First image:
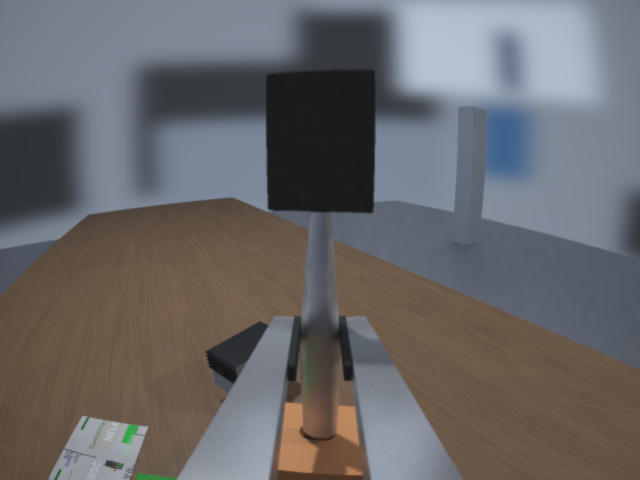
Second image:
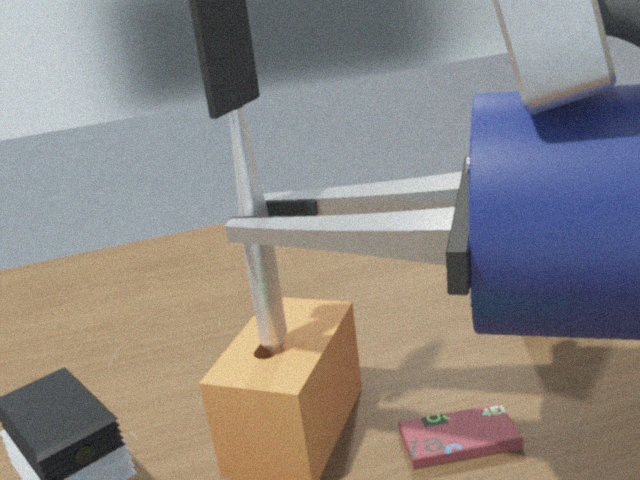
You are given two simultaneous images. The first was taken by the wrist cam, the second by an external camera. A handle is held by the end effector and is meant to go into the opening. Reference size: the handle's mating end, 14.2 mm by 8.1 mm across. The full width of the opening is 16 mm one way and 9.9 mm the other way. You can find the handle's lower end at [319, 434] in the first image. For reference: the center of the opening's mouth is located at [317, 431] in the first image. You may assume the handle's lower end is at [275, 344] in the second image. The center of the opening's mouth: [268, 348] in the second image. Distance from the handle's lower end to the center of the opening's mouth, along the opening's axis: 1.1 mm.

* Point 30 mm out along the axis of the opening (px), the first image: [317, 382]
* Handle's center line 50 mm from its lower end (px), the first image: [319, 342]
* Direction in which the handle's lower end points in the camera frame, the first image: [0.00, 0.96, 0.27]
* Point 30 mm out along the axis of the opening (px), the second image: [256, 280]
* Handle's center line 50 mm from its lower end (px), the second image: [255, 227]
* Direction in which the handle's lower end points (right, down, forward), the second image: [0.11, 0.91, 0.40]
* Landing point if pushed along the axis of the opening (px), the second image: [275, 347]
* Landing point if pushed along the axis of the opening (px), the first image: [319, 435]

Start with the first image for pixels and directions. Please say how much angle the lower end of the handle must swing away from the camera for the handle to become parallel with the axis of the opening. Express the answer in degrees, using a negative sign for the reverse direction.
-0.4

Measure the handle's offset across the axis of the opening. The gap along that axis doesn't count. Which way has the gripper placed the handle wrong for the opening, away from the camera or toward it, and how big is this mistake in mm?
Toward the camera, 2.5 mm.

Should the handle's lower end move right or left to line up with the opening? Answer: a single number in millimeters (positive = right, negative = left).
-0.9

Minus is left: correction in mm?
-0.9 mm

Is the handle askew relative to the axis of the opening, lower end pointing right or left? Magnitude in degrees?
Right, 0.1°

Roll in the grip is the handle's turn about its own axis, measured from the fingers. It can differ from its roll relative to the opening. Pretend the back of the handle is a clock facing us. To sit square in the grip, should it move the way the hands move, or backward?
It should move backward, 8.5°.

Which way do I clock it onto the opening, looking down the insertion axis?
Counterclockwise

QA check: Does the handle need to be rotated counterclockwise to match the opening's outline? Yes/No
Yes

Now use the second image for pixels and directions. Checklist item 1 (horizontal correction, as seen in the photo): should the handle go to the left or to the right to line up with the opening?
Left

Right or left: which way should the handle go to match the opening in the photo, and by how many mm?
Left, 2.6 mm

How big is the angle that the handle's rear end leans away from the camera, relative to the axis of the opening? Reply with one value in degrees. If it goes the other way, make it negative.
-0.2

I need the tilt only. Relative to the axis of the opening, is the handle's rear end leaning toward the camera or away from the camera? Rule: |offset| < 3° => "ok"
ok
